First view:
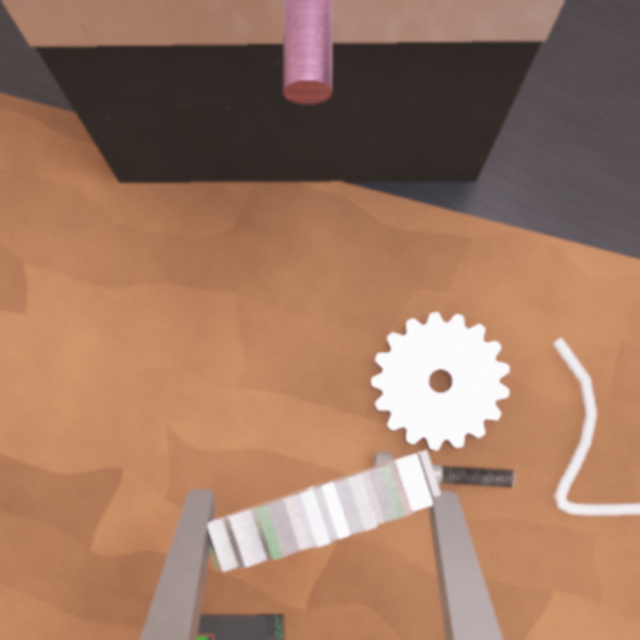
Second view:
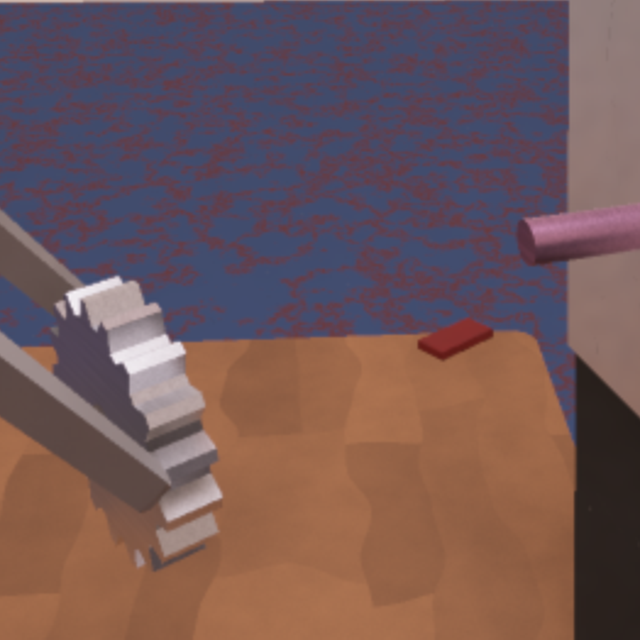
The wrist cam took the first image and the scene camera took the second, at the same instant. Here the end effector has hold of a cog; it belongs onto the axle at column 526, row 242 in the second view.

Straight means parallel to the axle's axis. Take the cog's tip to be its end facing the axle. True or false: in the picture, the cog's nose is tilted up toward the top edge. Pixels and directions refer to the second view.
True

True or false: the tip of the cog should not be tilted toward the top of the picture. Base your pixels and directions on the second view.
True

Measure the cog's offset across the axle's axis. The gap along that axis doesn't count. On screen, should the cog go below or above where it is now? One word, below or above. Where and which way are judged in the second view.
above

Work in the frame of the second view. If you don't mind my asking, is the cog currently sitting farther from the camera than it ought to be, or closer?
farther

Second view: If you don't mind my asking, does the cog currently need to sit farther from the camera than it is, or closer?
closer

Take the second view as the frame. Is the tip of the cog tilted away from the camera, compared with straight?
Yes
